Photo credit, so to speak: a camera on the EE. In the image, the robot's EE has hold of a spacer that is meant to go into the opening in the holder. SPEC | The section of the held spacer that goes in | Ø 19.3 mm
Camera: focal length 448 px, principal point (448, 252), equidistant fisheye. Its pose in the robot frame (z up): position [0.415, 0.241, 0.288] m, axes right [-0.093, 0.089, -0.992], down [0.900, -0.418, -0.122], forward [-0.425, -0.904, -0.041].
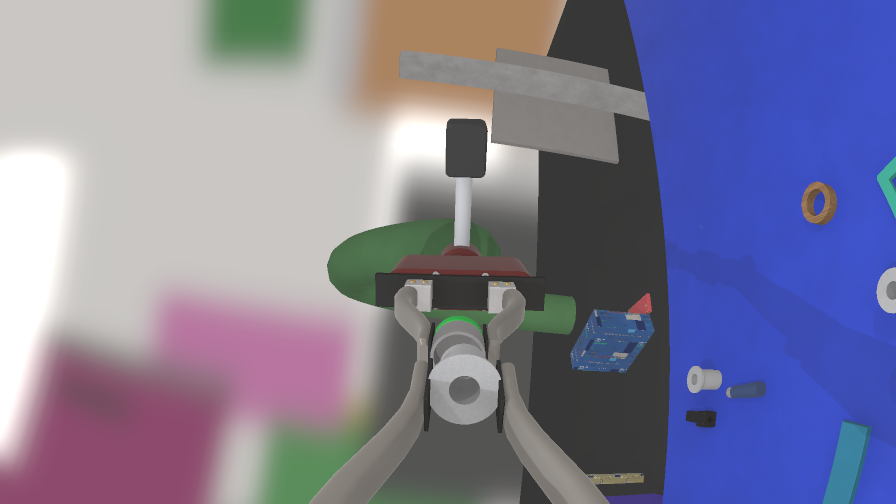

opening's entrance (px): (457, 357)
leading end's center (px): (463, 366)
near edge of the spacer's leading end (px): (464, 343)
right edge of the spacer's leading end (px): (487, 366)
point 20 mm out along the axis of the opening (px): (457, 377)
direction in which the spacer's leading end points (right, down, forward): [0.02, -0.05, 1.00]
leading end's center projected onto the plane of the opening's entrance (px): (463, 355)
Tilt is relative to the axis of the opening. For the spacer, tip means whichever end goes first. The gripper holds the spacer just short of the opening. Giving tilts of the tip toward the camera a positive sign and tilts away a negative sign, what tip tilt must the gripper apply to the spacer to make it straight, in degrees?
+6.4°
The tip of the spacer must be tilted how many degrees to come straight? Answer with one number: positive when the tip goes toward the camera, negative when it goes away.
+6.4°
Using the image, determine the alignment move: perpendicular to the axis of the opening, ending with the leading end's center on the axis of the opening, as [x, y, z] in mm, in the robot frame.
[1.0, -0.9, 2.2]
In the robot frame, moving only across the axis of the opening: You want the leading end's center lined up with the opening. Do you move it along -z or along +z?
+z
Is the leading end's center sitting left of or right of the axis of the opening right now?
right
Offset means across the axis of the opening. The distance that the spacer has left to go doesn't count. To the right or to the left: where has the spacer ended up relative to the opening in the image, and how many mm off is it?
To the right, 2.4 mm
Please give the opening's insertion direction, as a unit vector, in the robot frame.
[-0.57, -0.82, -0.06]
